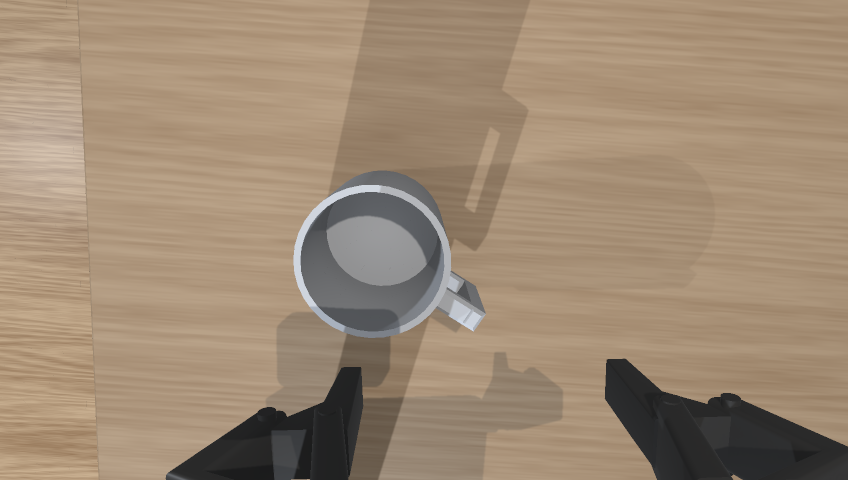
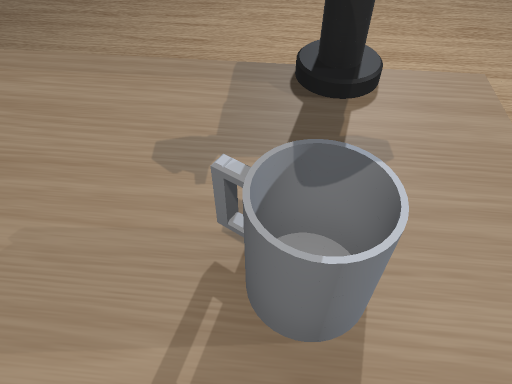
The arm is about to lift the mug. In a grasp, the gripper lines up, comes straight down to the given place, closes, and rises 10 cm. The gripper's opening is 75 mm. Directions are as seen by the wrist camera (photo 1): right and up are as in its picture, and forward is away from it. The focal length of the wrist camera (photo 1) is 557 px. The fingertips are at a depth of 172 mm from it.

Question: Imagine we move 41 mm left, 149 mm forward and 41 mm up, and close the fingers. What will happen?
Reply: A finger hits the mug on the way in.
